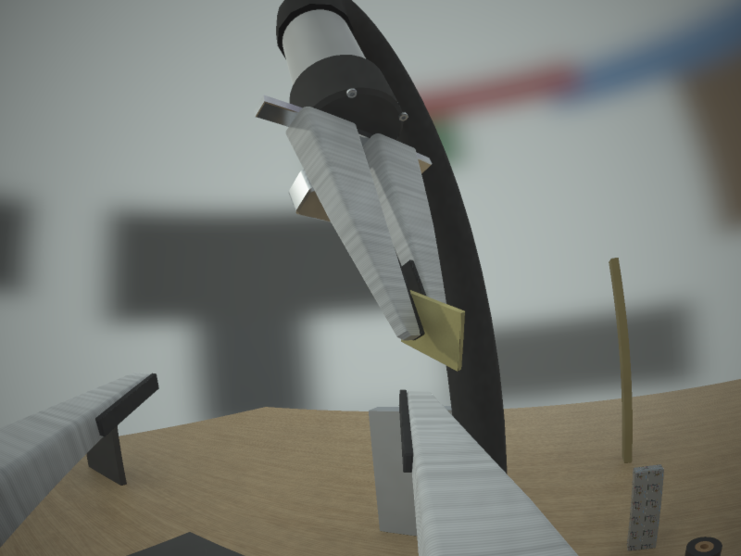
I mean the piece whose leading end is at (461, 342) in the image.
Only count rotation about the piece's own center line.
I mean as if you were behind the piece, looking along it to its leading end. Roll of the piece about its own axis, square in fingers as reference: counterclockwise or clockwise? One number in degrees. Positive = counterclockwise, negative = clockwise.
-20

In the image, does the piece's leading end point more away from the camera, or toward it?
toward

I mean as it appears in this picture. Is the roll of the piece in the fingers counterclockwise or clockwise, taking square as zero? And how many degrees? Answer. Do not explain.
20° counterclockwise
